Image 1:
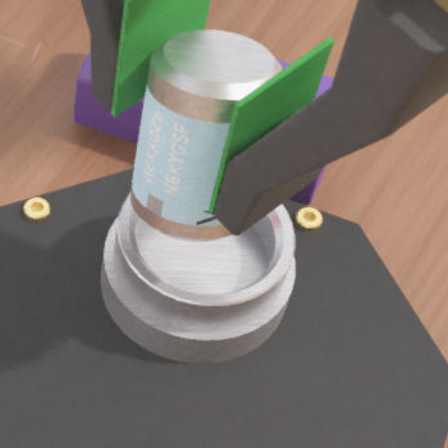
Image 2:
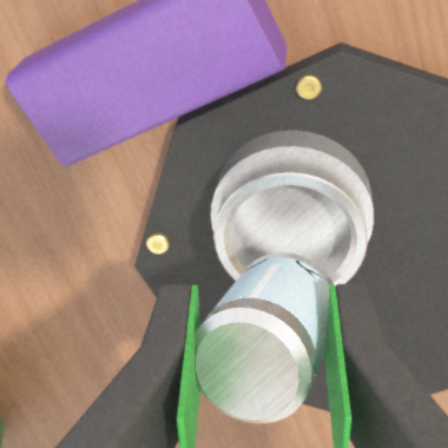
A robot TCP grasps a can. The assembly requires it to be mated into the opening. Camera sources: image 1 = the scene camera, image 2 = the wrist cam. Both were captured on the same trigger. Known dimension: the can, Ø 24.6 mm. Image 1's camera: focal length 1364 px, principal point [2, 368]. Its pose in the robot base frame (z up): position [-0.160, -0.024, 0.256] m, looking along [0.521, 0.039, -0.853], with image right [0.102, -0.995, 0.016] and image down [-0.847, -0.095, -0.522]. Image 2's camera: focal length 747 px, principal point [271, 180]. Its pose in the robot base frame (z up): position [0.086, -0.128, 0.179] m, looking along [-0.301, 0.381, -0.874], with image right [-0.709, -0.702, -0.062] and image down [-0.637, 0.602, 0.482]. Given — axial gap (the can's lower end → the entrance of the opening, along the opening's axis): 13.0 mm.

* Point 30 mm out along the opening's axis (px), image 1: [228, 136]
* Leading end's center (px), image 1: [189, 211]
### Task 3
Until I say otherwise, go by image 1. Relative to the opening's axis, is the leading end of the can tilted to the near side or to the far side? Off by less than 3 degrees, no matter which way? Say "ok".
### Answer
Near side
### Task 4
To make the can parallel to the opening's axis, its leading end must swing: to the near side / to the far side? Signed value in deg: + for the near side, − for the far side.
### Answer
-18
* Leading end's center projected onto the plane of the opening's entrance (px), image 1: [181, 250]
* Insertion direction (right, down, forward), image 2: [0.06, -0.48, 0.87]
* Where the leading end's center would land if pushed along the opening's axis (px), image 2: [291, 266]
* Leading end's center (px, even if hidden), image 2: [289, 299]
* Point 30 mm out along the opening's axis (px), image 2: [284, 320]
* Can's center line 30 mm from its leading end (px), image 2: [252, 360]
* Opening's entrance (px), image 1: [206, 231]
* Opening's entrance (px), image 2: [290, 241]
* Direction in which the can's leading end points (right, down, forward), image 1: [-0.07, 0.75, 0.65]
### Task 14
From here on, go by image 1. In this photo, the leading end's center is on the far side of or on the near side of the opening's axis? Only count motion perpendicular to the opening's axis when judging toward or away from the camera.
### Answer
Near side
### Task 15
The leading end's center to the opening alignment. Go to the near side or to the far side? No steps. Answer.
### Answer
Far side
